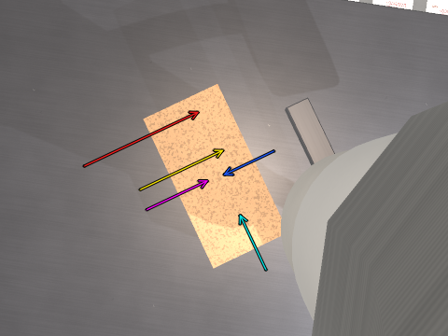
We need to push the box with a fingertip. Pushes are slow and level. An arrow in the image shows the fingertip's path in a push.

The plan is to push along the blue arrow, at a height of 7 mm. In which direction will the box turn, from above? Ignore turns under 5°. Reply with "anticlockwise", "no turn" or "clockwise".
no turn
